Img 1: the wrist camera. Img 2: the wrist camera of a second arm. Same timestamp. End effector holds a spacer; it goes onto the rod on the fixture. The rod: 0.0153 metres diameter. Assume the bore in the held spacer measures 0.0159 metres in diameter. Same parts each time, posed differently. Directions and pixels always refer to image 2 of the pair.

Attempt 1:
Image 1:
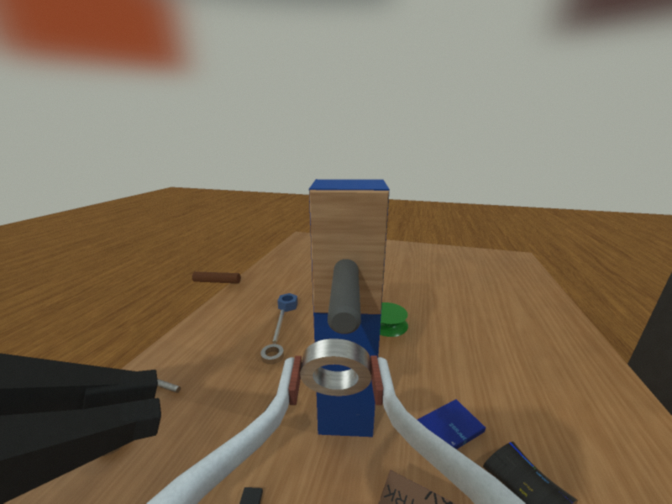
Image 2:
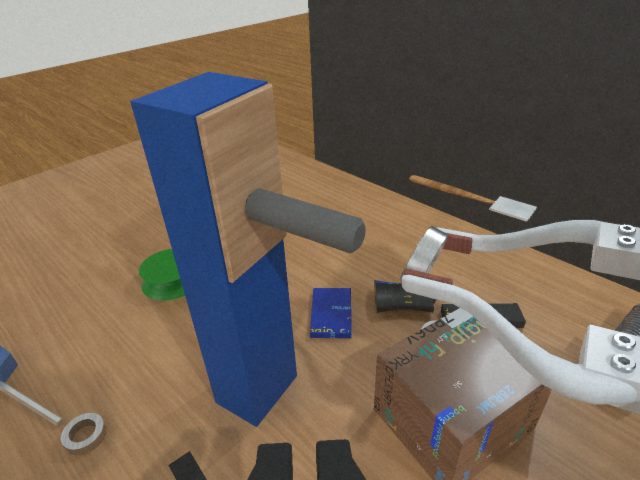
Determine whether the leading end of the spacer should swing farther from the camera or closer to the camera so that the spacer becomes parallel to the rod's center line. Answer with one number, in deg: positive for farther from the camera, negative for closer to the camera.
+9
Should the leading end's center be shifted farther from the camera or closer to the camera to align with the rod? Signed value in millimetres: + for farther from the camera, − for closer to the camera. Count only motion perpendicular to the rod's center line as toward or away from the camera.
+3
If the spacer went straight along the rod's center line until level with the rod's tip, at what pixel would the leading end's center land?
(357,235)

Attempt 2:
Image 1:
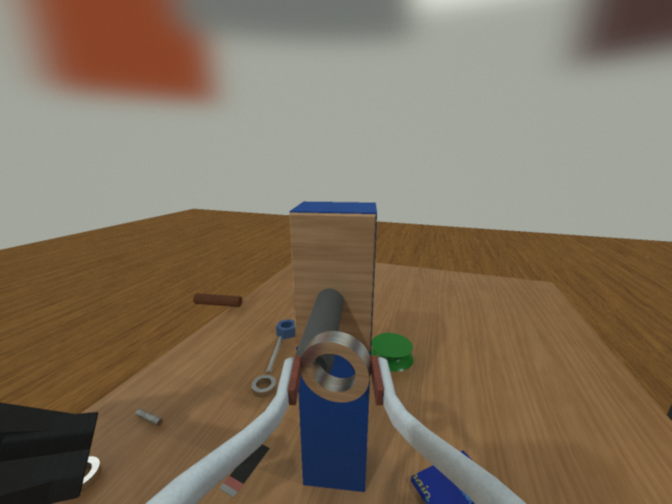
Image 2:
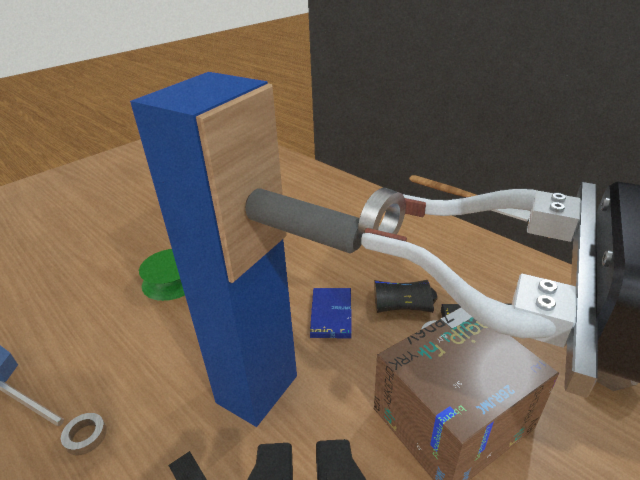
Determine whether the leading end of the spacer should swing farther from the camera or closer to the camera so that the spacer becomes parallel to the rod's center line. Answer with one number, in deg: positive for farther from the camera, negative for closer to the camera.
-7
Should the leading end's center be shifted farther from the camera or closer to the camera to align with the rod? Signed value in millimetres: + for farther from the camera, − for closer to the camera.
-5
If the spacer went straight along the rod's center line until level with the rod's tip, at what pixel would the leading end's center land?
(371,214)
